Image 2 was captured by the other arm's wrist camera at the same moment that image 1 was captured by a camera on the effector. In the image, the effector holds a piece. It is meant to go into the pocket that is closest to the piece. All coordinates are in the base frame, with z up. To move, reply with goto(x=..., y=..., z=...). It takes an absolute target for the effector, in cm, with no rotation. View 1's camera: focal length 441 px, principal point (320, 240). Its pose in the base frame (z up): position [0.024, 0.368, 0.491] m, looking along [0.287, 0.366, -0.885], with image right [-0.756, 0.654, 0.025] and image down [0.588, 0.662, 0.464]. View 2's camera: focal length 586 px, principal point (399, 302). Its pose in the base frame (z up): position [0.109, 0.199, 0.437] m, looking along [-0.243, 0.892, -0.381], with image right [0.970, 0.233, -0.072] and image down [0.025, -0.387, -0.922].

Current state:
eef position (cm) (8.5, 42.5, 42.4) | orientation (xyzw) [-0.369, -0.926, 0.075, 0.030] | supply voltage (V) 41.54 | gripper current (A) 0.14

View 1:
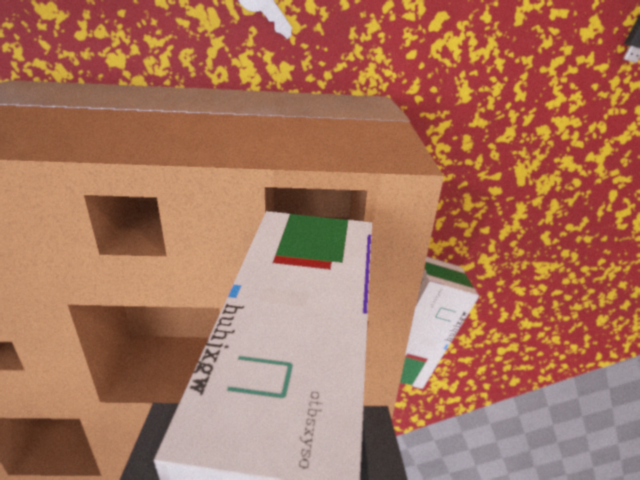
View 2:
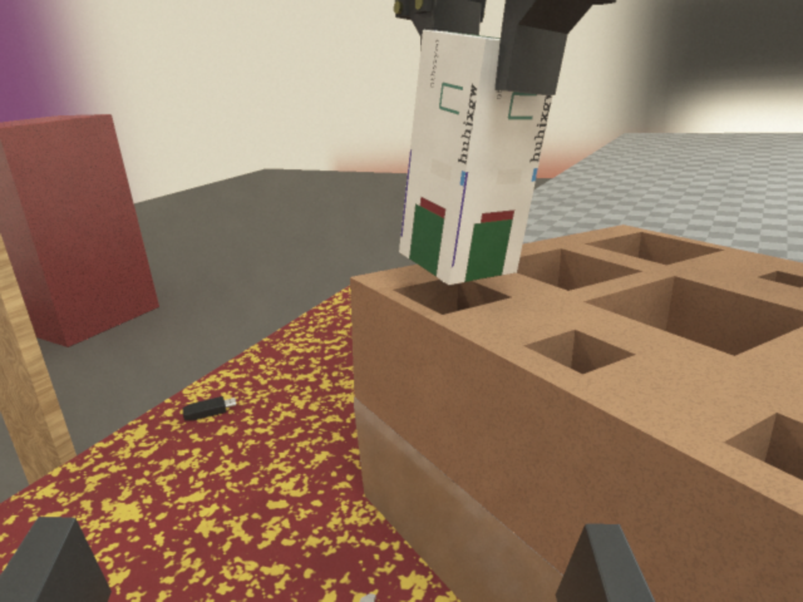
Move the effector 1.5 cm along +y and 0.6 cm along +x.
goto(x=9.1, y=44.0, z=42.4)
